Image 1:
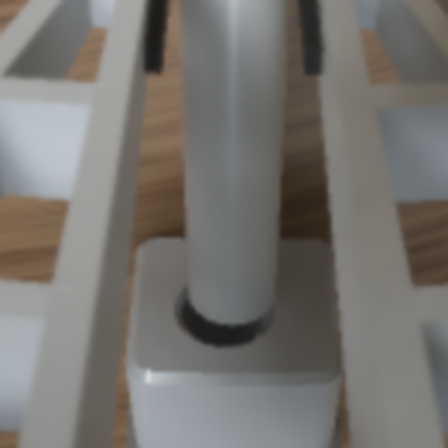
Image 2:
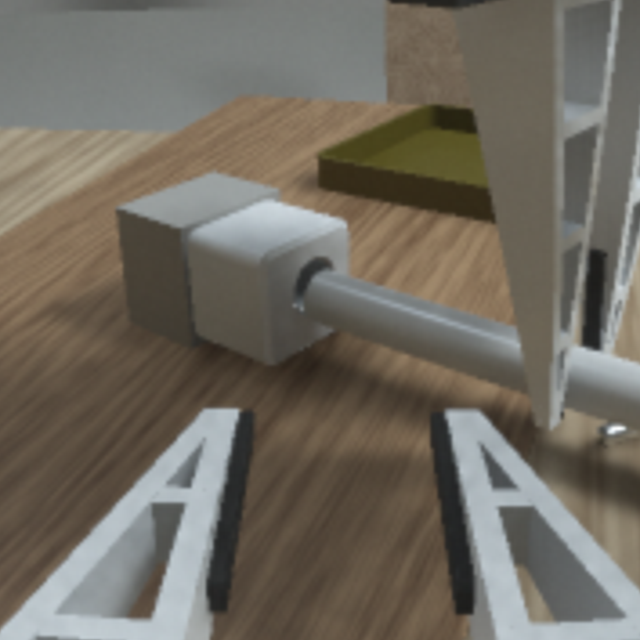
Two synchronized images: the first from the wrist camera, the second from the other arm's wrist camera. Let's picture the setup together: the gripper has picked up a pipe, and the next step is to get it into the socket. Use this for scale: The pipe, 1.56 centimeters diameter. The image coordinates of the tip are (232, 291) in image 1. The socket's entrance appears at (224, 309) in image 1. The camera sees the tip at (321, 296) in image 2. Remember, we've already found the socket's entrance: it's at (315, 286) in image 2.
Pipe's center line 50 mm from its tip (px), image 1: (233, 93)
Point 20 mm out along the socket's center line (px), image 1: (224, 242)
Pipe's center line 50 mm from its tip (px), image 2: (466, 343)
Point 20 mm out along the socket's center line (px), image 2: (369, 304)
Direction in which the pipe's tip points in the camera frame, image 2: [-0.78, -0.19, 0.60]
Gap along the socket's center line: 3.6 mm
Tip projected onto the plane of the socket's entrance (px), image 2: (312, 292)
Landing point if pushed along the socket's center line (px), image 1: (232, 302)

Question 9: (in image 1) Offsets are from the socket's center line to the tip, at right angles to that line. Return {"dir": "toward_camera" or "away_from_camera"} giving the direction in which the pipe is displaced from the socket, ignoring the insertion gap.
{"dir": "away_from_camera"}

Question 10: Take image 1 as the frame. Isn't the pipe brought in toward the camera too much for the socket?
No
